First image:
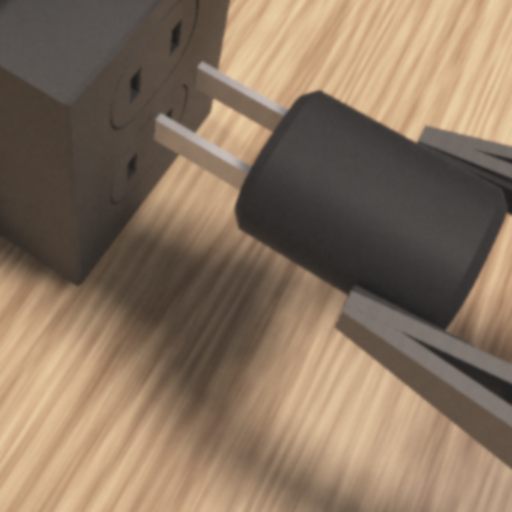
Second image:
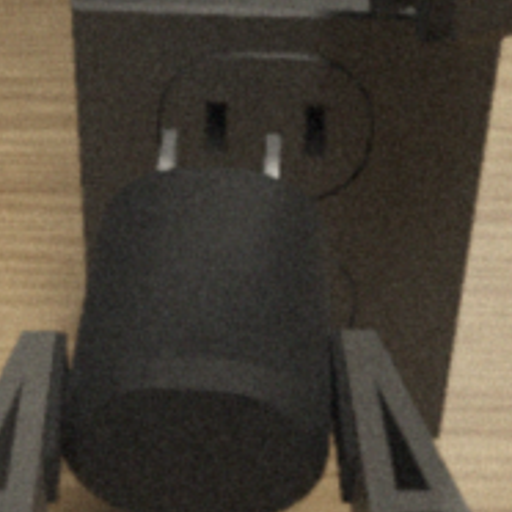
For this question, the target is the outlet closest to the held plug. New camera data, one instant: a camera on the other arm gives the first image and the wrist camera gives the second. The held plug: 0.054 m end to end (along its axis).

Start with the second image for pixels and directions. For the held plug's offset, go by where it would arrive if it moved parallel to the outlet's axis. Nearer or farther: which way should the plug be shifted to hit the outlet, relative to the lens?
Farther
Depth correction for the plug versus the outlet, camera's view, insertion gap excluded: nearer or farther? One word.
farther
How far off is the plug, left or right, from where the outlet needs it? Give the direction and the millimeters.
5.3 mm left
